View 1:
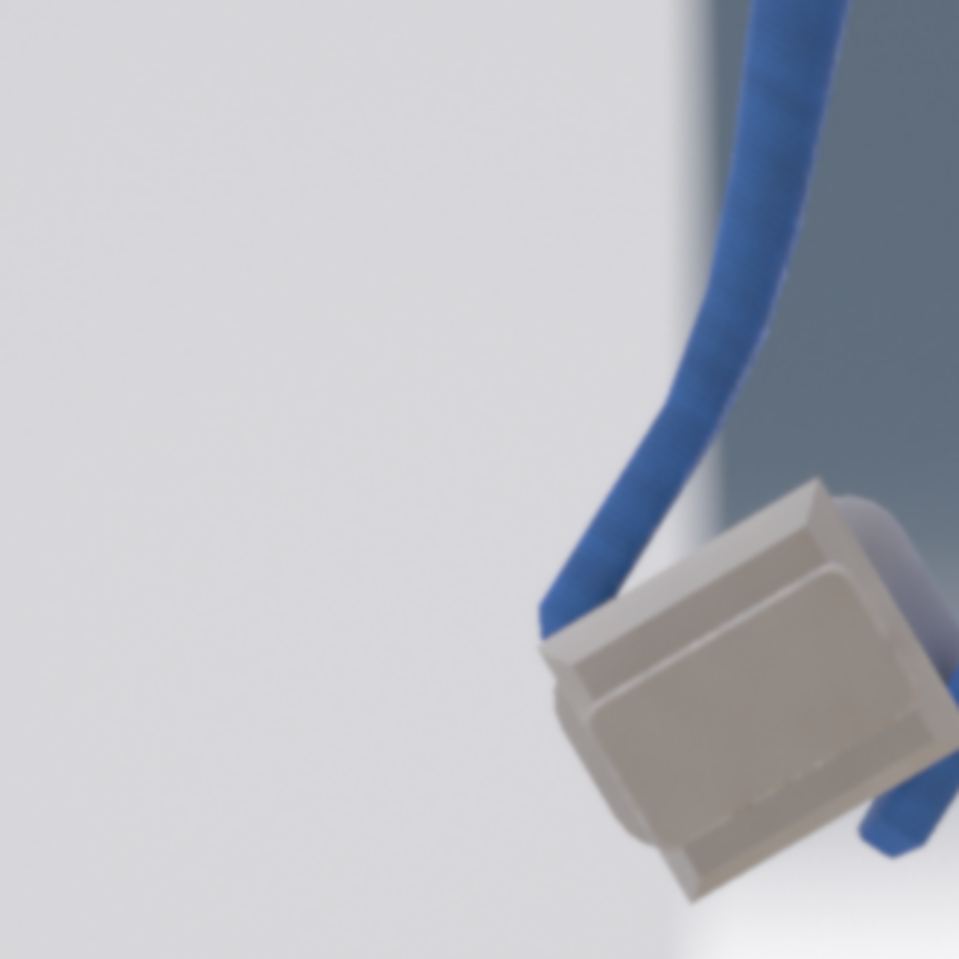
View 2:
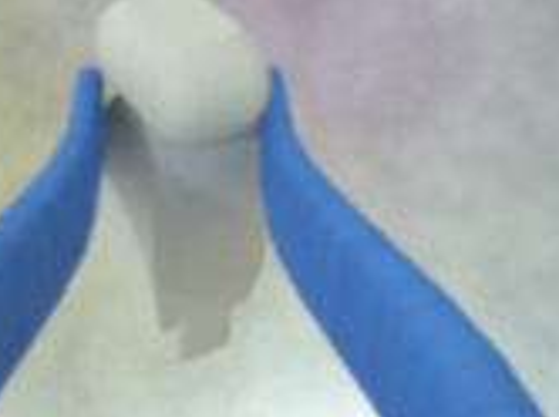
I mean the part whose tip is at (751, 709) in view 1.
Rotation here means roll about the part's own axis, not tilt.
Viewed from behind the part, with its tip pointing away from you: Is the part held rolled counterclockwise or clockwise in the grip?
Counterclockwise

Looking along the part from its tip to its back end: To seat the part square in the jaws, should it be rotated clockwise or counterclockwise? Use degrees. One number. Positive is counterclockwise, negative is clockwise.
27
